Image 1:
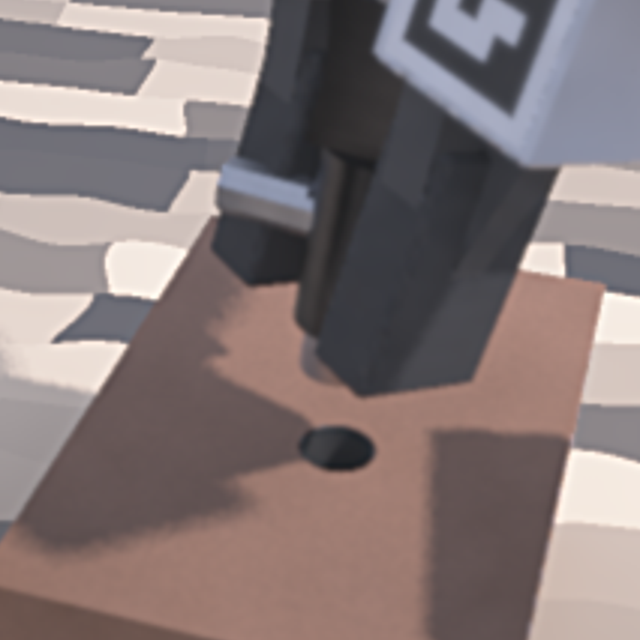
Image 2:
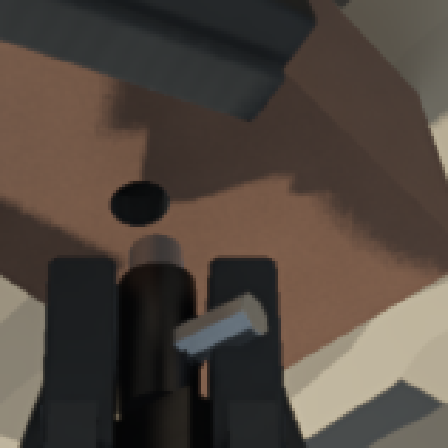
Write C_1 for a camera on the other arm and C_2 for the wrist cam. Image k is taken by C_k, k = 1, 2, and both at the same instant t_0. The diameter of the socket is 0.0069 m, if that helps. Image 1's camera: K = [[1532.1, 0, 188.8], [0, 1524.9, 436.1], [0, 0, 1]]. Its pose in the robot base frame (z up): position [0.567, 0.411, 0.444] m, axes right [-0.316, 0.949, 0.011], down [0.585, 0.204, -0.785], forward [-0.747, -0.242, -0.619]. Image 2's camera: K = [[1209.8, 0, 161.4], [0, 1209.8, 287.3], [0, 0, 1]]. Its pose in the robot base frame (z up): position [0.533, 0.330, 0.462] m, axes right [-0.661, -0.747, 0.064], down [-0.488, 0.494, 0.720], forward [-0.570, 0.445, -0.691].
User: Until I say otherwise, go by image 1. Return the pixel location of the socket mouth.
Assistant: (337, 448)
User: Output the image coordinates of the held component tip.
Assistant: (331, 367)
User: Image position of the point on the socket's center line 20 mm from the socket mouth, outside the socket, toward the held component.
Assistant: (354, 260)
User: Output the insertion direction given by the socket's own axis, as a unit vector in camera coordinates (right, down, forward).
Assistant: [-0.01, 0.79, 0.62]
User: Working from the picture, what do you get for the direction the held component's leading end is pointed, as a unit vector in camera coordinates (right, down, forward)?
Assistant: [-0.11, 0.79, 0.61]
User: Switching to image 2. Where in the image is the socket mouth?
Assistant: (139, 204)
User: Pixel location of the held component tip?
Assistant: (156, 251)
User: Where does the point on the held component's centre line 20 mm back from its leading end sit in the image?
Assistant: (160, 401)
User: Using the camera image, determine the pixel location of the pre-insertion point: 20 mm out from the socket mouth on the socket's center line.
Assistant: (149, 332)
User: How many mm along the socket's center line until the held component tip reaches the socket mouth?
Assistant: 8.3 mm
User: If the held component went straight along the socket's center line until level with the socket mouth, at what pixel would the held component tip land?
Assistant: (151, 201)
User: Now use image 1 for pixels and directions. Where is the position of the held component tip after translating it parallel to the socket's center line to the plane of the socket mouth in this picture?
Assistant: (325, 441)
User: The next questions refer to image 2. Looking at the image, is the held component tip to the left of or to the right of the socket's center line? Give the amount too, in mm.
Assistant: Right, 1.4 mm
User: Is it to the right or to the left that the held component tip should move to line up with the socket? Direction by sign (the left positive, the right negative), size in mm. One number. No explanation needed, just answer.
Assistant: 1.4
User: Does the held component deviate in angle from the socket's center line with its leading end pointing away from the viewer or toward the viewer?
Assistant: Toward
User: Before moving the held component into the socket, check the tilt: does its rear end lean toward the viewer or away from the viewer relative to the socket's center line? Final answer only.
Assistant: Away
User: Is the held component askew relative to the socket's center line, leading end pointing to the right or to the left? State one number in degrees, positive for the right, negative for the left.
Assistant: 3
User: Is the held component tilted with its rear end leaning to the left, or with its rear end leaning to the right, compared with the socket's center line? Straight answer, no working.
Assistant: Left
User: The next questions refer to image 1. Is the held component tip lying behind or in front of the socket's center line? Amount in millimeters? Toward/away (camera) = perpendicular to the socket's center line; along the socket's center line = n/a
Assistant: Behind, 0.9 mm
